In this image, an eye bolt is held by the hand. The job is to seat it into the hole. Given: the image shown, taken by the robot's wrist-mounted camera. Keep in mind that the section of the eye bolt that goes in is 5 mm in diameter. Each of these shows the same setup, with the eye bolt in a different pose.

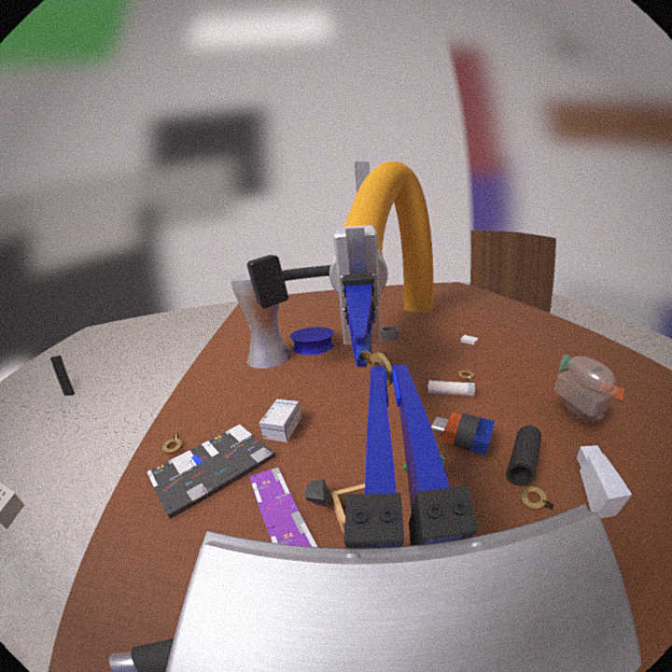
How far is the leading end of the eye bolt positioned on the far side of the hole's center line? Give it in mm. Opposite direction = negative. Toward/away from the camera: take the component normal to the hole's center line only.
-4.5
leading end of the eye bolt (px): (365, 353)
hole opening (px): (365, 357)
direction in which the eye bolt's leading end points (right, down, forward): [-0.46, -0.49, 0.74]
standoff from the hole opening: 2.6 mm

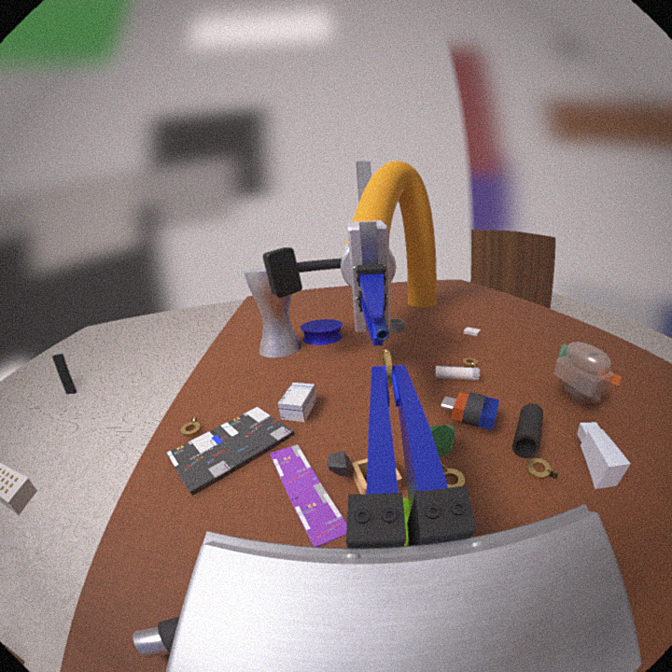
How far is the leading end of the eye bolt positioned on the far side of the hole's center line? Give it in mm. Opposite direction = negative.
0.0
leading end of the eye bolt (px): (385, 352)
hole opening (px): (382, 335)
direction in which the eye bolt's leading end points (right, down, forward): [0.06, -0.51, 0.86]
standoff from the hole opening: 21.9 mm

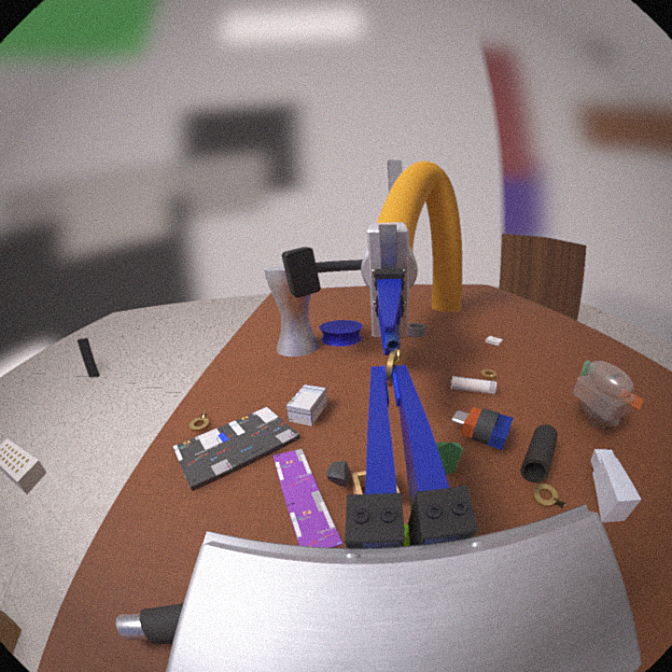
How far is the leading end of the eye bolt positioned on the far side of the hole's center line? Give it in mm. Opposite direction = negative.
-2.0
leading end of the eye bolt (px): (397, 352)
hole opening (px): (393, 345)
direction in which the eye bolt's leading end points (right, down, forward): [0.35, -0.50, 0.79]
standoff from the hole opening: 12.0 mm

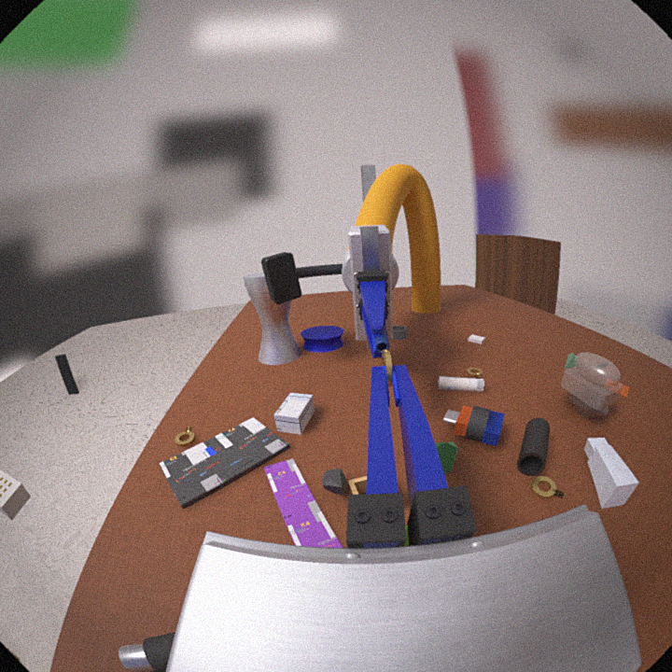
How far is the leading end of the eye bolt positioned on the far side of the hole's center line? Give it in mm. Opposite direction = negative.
-1.0
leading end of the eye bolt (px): (385, 352)
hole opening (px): (382, 347)
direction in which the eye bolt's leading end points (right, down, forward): [0.06, -0.51, 0.86]
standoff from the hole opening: 8.2 mm
